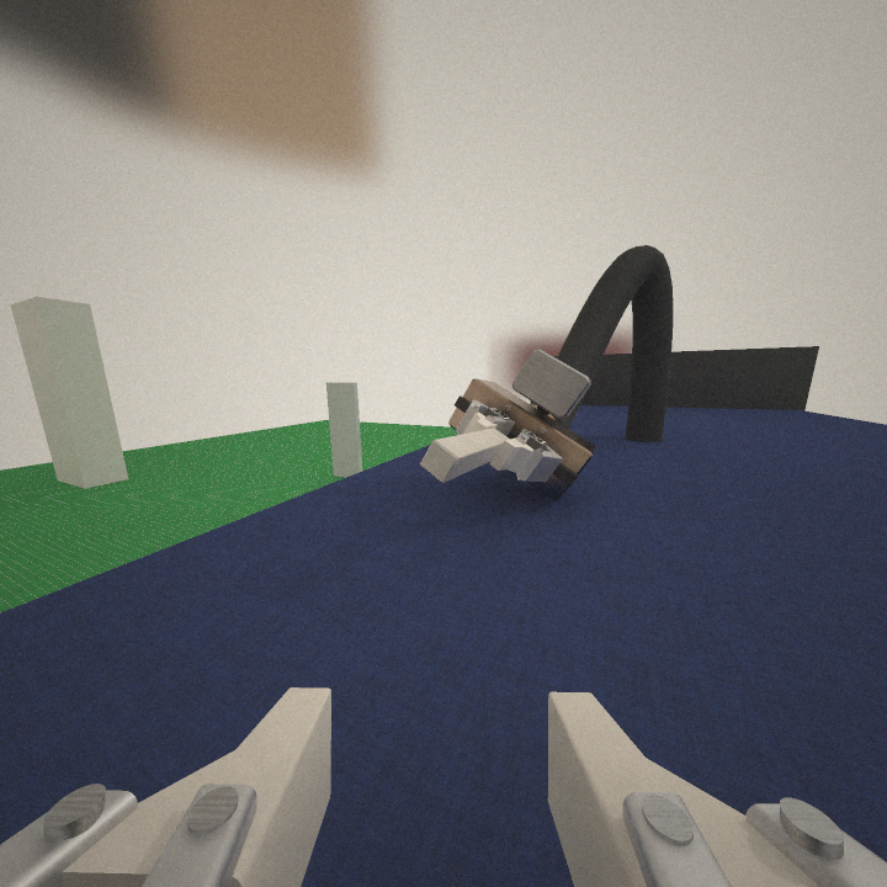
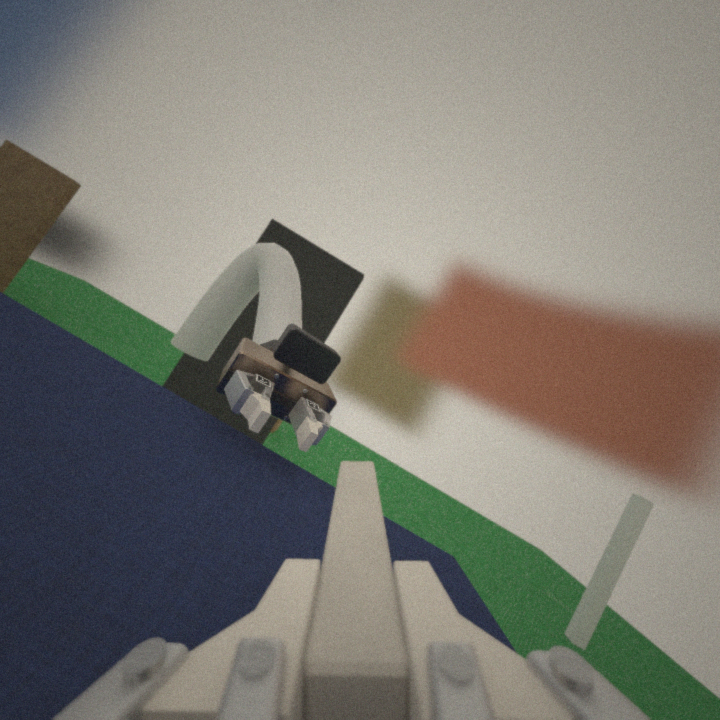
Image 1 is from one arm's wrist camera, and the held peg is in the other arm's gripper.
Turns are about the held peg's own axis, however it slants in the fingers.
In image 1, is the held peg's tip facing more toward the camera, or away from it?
toward
